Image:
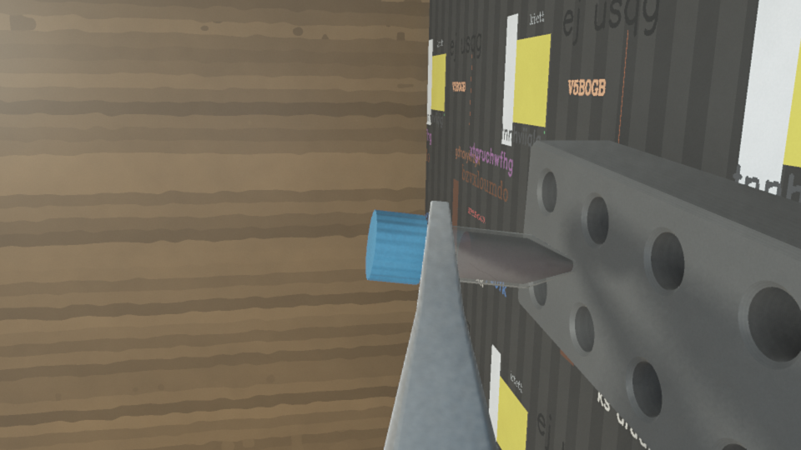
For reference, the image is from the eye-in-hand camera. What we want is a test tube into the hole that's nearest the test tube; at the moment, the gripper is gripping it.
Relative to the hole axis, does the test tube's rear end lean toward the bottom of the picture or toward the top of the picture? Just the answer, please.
Up

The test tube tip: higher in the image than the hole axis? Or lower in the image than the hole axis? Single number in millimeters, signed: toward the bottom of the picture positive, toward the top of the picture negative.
0.3

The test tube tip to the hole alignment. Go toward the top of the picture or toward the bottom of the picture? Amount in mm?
Up, 0.3 mm

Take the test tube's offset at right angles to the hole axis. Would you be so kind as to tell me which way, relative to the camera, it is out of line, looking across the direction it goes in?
Toward the camera

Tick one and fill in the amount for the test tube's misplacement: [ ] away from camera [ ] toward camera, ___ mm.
Toward camera, 4.3 mm
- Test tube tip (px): (573, 266)
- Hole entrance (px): (662, 261)
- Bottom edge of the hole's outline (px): (665, 290)
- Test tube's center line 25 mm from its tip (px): (486, 256)
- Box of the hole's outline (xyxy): [646, 232, 680, 290]
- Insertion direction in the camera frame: [0.98, -0.03, 0.18]
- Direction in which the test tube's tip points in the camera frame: [0.98, 0.11, 0.16]
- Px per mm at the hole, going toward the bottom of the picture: 3.4
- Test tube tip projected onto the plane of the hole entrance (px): (671, 262)
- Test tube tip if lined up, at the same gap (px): (566, 265)
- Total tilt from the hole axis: 7.9°
